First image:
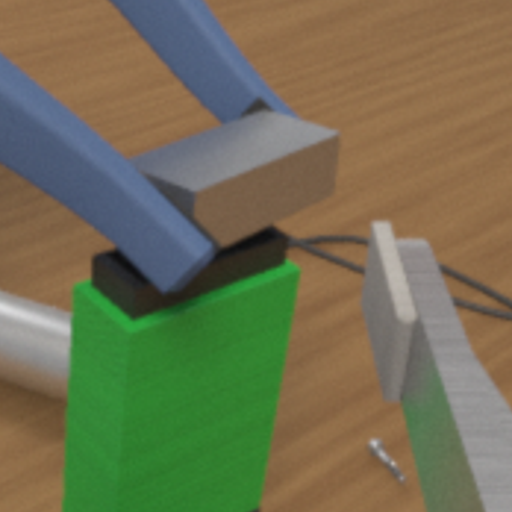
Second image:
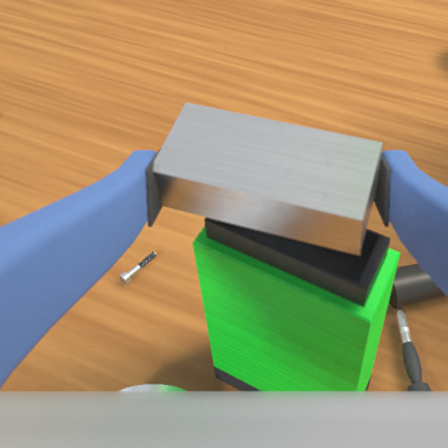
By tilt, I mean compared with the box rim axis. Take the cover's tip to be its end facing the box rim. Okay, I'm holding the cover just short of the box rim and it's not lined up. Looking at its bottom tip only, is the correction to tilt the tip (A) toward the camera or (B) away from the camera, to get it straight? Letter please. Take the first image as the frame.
B
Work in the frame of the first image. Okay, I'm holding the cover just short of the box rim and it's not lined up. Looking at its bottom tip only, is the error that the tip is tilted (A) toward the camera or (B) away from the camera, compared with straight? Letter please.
A
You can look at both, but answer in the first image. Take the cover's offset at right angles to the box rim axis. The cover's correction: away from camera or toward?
Toward the camera.
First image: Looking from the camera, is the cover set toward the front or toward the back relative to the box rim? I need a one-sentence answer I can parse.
It is set toward the back.
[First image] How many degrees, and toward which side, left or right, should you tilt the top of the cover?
3 degrees, right
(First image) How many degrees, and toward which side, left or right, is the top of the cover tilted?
3 degrees, left
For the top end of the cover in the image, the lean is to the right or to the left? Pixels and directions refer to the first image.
left
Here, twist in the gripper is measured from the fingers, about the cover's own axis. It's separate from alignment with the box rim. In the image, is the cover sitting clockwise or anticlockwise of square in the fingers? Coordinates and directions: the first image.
clockwise
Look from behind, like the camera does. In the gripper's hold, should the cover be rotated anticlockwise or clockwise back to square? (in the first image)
It should be rotated anticlockwise by 17 degrees.
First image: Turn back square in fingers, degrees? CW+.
-17°
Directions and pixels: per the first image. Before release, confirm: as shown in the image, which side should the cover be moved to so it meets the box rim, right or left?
Left
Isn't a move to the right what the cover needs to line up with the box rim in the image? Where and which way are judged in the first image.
No
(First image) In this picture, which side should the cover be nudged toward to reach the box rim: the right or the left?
It should be nudged toward the left.
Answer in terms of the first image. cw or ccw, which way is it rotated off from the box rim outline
ccw
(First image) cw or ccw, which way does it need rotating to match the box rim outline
cw
